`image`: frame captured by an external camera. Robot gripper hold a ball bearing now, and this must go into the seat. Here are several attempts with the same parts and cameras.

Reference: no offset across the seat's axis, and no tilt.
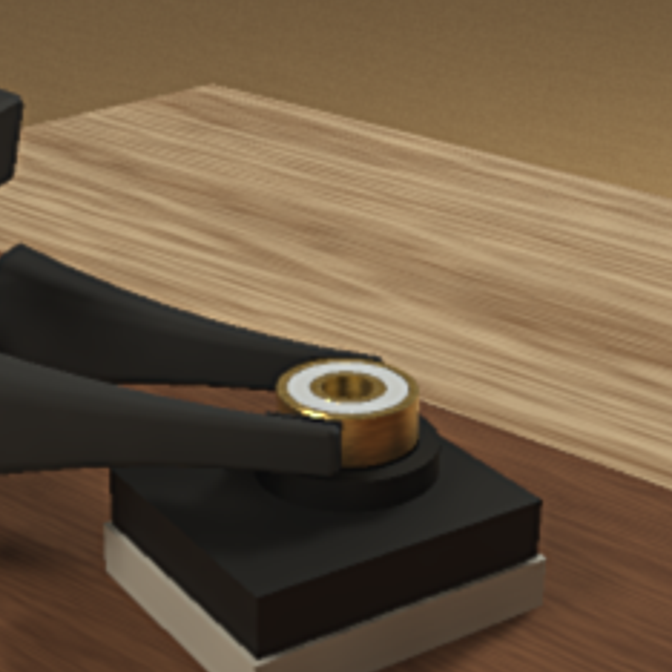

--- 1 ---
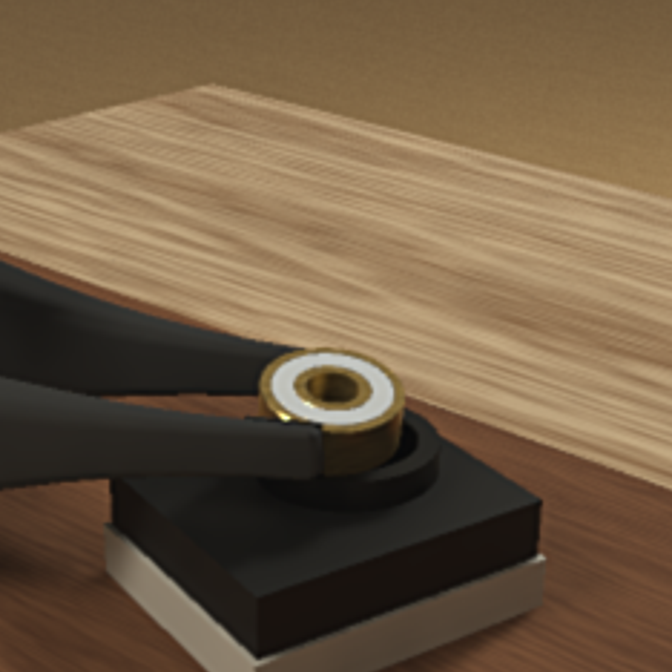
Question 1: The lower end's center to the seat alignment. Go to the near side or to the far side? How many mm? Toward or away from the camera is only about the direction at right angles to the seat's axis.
5 mm to the far side
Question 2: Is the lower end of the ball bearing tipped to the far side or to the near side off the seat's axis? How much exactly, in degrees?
10° to the far side
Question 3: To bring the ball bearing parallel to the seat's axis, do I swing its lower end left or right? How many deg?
4° right
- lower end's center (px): (328, 430)

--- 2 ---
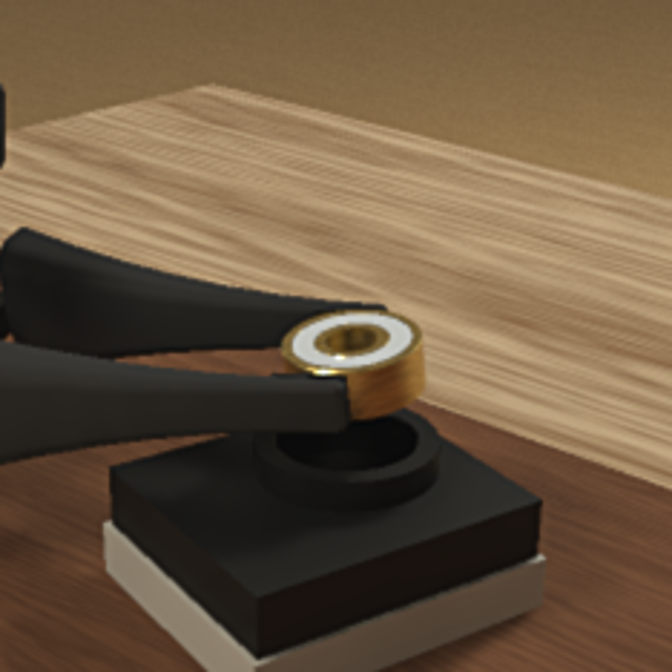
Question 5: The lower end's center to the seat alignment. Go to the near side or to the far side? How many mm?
8 mm to the near side
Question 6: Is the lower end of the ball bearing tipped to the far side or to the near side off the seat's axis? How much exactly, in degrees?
3° to the far side
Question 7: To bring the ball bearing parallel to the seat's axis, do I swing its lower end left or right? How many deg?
7° left
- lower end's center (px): (356, 385)

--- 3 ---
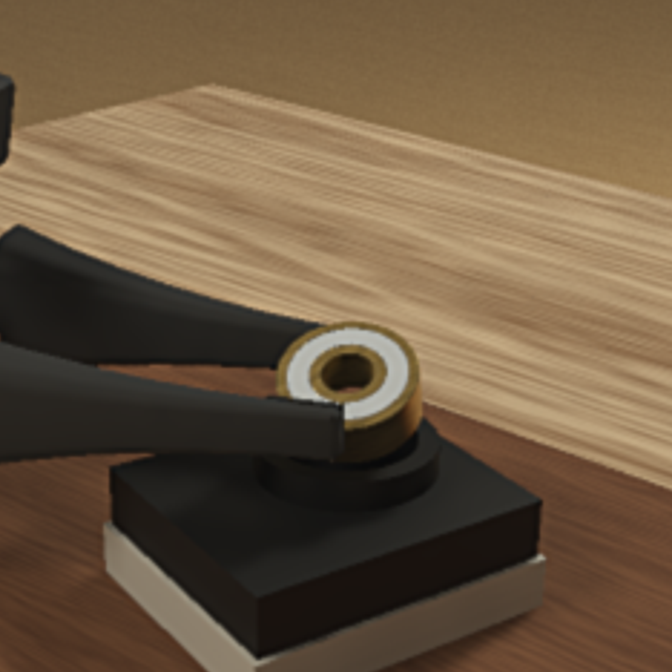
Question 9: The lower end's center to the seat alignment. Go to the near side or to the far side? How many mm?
2 mm to the near side
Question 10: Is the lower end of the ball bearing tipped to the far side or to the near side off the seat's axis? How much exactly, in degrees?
24° to the far side
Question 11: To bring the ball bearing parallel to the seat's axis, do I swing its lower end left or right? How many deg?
6° left
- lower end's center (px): (352, 407)

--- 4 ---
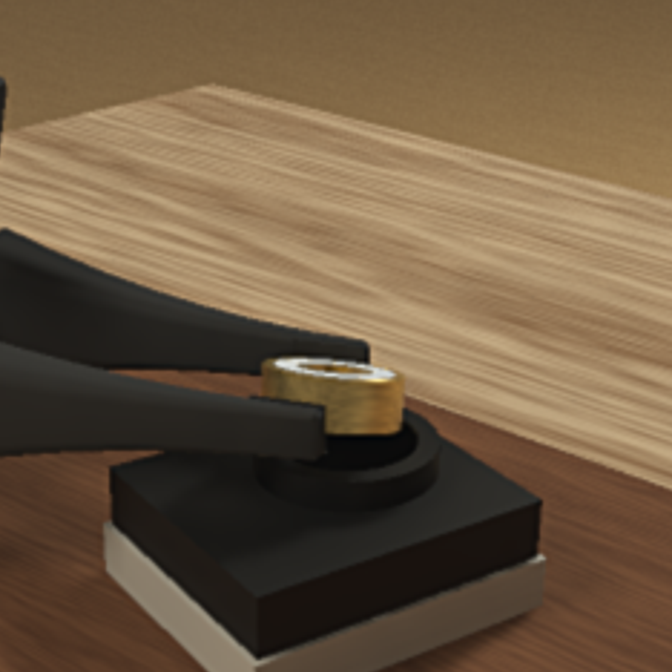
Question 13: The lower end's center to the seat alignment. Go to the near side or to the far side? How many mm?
2 mm to the far side
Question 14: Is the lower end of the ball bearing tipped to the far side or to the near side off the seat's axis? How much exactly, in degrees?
17° to the near side
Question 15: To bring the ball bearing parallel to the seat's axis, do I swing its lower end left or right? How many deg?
4° right
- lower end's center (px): (330, 420)

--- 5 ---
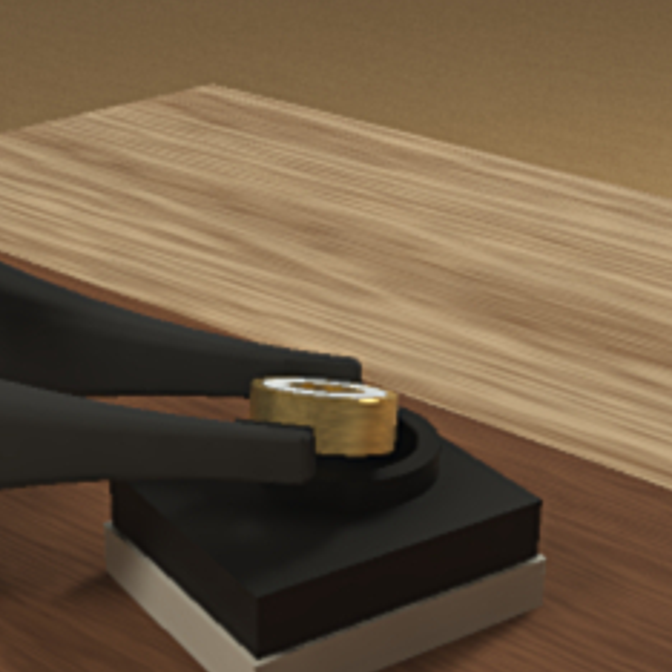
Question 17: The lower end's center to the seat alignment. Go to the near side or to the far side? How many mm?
16 mm to the far side
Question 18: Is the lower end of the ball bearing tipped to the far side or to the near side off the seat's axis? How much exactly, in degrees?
18° to the near side
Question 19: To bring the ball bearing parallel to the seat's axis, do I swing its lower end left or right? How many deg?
4° right
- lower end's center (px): (320, 441)

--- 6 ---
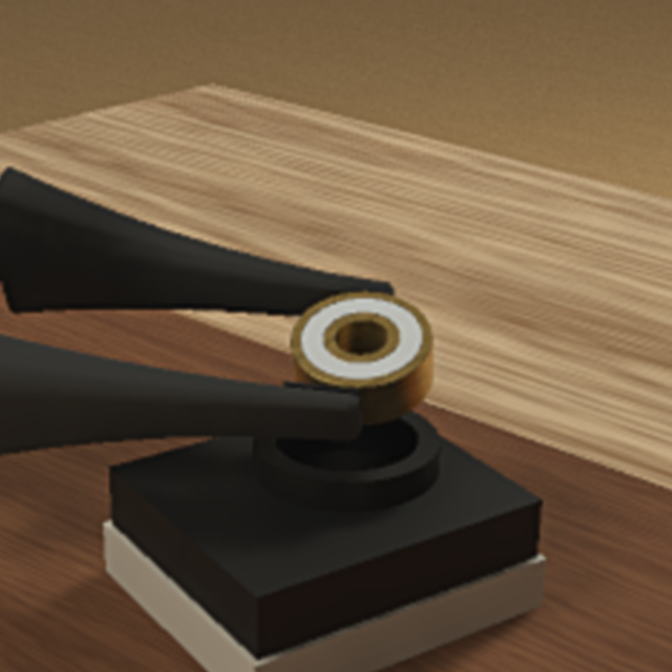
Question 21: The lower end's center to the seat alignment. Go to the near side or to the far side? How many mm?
10 mm to the near side
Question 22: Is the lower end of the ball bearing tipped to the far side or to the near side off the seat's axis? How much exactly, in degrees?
19° to the far side
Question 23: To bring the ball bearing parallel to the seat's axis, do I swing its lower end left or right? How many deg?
4° left
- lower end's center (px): (364, 375)

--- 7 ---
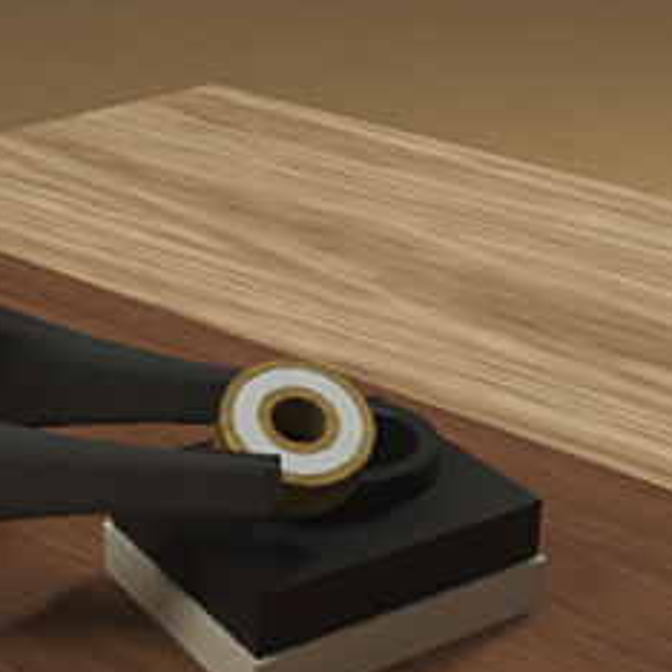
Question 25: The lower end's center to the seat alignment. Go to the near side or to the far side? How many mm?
30 mm to the far side
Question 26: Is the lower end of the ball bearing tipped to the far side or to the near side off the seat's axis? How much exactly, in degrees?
26° to the far side
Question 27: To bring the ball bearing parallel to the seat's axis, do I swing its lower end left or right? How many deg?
12° right
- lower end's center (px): (287, 453)
